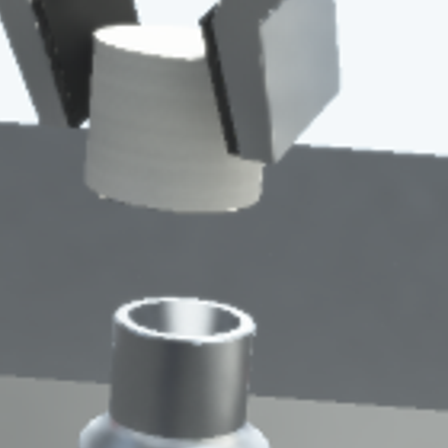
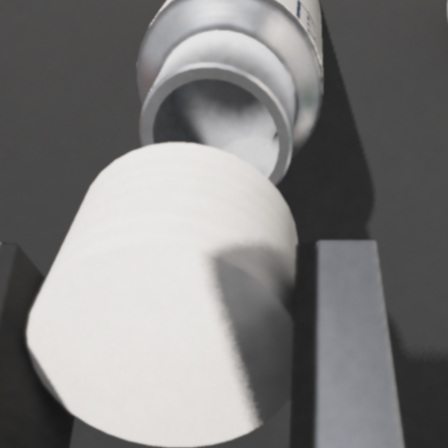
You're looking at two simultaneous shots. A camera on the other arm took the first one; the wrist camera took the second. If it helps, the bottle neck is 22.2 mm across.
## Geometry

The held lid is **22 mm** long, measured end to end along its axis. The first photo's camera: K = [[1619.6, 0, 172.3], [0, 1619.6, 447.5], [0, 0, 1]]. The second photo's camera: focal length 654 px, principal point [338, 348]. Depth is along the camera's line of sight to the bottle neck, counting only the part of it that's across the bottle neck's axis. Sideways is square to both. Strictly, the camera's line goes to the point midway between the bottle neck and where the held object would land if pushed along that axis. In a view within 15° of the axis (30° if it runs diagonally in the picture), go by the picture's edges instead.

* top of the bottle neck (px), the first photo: [184, 318]
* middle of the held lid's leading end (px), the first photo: [171, 189]
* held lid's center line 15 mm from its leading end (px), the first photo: [181, 89]
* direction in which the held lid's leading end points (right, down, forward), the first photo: [-0.09, 0.91, 0.40]
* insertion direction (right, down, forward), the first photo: [-0.07, 0.93, 0.37]
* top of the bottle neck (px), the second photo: [216, 142]
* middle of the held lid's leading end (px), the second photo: [191, 243]
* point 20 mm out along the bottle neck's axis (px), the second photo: [197, 208]
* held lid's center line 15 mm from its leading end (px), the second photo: [177, 316]
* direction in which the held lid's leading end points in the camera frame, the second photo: [-0.07, -0.65, 0.76]
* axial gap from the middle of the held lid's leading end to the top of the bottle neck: 21 mm
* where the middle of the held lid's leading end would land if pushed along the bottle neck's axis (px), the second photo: [211, 170]
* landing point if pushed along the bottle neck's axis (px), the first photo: [162, 322]

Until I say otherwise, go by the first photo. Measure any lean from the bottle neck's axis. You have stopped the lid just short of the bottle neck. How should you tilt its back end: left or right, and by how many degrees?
Left, 2°

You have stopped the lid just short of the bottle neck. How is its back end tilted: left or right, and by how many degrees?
Right, 2°

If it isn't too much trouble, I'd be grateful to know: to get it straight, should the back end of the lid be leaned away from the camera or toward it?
Away

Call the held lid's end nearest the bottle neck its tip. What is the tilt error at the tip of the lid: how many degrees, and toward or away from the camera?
2° away from the camera

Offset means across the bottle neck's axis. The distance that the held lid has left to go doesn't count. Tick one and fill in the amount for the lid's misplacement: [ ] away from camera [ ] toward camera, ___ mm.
Toward camera, 3 mm

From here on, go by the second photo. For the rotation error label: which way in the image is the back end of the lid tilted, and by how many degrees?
Right, 2°

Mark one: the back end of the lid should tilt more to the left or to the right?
left
